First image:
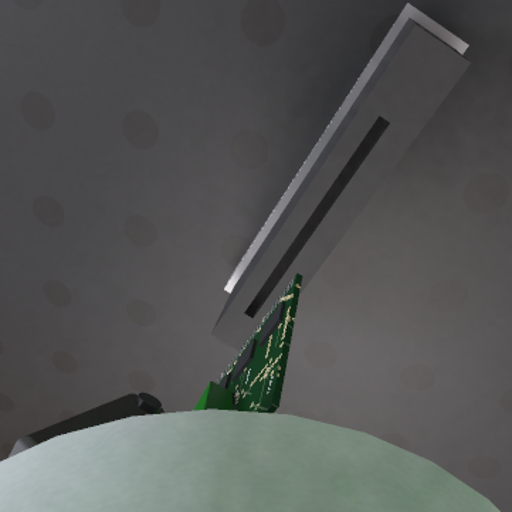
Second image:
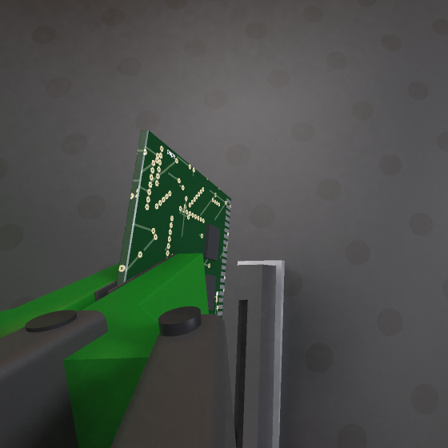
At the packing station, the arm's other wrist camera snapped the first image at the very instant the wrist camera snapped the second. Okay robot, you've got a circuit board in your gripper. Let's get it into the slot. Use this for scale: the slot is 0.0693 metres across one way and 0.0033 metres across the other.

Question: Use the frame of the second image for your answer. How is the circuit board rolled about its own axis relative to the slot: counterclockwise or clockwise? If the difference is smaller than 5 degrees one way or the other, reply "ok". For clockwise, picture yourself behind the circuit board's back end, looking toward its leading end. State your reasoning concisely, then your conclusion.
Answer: Across its leading end, its midline runs from x=212, y=416 to x=228, y=202
Matched to the slot, that would run from x=212, y=416 to x=228, y=202
So it's rolled about 0°
So: ok
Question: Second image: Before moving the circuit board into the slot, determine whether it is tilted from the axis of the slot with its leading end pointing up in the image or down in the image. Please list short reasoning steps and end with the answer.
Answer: Leading end at x=221, y=300
10 mm back along its center line: x=207, y=300
If it were straight, that would be at x=210, y=303
The difference has a component of 3.1 px up in the image
At about 3.6 px/mm, that's 3.1 / 3.6 = 0.9 mm
Its back end leans asin(0.9 / 10) = 5° that way, so its leading end points down in the image
So: down
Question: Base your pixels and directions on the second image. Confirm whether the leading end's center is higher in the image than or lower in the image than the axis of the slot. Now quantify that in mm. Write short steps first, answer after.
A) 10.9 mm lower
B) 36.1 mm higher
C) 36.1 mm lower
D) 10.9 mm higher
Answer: Leading end at x=221, y=300, slot at x=239, y=398
Gap along the axis ≈ 21.6 mm
Pushed straight in, it lands at x=238, y=295
Its miss has a component of 103.3 px up in the image
Scale that way ≈ 2.86 px/mm
Offset = 103.3 / 2.86 = 36.1 mm
So: B
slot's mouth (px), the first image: x=309, y=228
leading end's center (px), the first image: x=237, y=358
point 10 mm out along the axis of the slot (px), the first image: x=305, y=241
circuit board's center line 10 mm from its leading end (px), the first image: x=230, y=381
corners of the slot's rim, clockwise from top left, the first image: x=379, y=115, x=390, y=122, x=253, y=318, x=244, y=313
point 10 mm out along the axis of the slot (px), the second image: x=231, y=410
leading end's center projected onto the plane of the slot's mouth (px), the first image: x=250, y=322
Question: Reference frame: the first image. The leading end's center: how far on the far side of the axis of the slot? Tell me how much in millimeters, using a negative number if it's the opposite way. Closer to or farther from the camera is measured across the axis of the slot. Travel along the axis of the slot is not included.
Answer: 35.4
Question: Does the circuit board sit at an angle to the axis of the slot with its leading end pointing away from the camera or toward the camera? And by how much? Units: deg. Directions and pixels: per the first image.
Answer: 6 degrees toward
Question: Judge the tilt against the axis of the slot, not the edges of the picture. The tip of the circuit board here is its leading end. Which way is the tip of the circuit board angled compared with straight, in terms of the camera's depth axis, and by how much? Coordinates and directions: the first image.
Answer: Toward the camera, 6°
